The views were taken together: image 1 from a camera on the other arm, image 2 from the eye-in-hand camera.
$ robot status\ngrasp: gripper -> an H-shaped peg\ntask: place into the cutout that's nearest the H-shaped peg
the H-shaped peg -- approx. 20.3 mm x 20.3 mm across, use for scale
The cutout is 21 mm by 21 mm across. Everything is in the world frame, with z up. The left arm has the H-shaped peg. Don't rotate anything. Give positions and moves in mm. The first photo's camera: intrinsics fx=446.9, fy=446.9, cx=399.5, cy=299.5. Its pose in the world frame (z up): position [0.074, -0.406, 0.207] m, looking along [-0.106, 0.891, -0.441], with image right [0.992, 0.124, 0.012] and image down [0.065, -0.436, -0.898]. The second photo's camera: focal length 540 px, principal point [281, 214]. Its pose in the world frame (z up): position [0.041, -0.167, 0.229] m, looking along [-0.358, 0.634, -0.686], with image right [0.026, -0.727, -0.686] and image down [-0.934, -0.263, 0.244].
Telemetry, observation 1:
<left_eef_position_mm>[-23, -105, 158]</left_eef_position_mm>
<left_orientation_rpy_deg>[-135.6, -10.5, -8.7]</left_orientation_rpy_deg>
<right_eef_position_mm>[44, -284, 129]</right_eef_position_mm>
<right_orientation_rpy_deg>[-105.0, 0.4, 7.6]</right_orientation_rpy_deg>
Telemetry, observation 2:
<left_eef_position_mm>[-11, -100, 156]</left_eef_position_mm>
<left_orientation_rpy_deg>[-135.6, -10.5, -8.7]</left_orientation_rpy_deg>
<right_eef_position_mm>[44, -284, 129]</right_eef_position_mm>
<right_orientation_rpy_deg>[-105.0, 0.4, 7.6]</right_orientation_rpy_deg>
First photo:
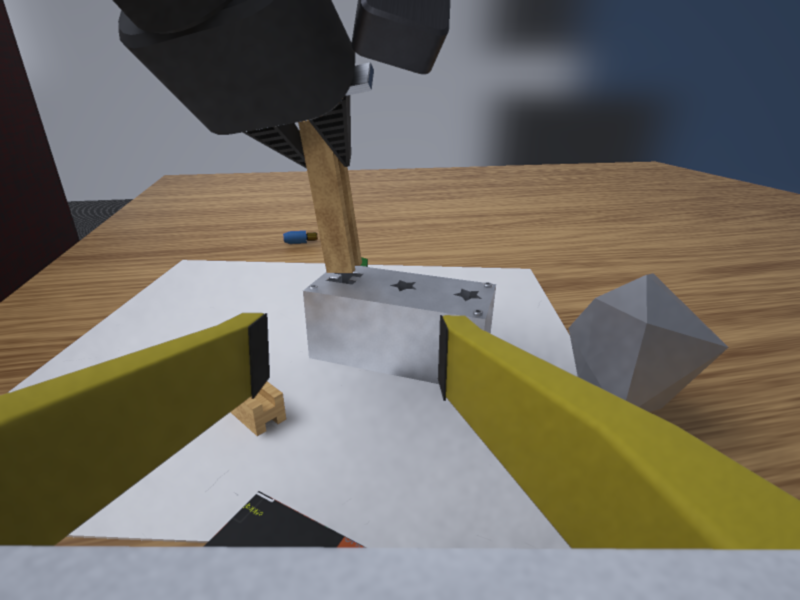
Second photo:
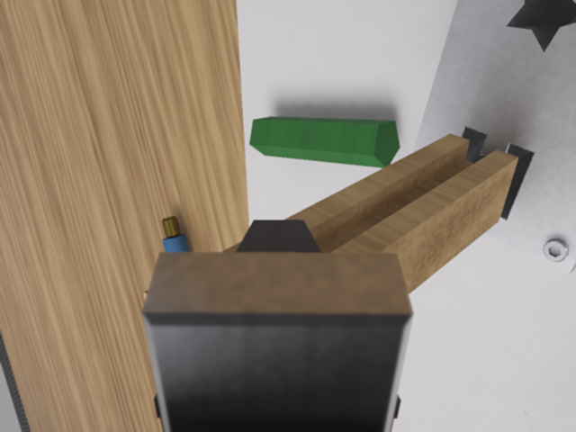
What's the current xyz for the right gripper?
[44, -284, 129]

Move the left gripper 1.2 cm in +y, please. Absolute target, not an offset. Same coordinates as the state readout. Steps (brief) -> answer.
Now at [-11, -100, 156]
Move by [0, 12, 0]
x: -11 + 0 = -11
y: -100 + 12 = -88
z: 156 + 0 = 156
So: [-11, -88, 156]
